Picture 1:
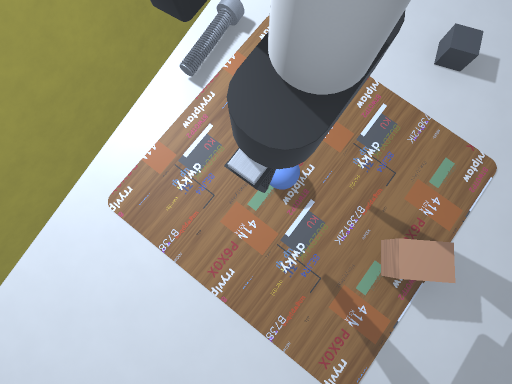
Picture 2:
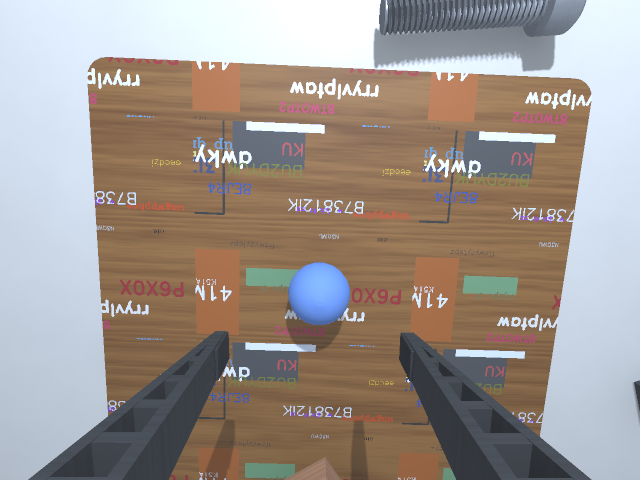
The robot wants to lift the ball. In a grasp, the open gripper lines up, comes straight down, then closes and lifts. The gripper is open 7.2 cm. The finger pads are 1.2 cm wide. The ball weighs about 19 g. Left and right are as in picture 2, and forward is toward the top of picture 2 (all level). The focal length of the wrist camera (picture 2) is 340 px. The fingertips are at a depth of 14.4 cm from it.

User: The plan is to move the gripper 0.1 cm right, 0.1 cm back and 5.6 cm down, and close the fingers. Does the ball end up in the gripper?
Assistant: No
